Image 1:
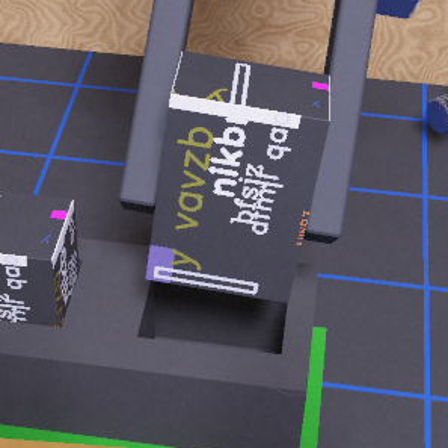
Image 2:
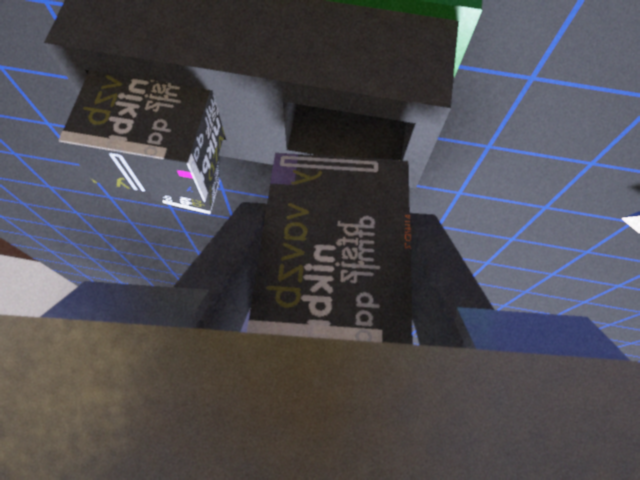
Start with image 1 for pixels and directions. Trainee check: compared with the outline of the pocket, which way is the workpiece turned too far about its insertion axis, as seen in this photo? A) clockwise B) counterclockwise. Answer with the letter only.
B

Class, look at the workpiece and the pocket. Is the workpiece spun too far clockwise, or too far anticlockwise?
anticlockwise

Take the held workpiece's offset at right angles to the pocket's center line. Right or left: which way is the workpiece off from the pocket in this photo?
It's off to the right.

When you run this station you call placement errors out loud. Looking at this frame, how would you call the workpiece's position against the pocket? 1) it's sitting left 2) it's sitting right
2

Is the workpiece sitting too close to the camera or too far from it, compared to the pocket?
Too far

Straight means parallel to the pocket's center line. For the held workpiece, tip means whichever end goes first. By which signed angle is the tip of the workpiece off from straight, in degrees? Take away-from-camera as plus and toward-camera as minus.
-9°

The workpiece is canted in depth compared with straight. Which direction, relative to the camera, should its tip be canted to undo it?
Away from the camera

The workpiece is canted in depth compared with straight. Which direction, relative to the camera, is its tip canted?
Toward the camera

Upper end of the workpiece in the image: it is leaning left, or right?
right

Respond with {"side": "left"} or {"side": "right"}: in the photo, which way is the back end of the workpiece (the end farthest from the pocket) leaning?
{"side": "right"}
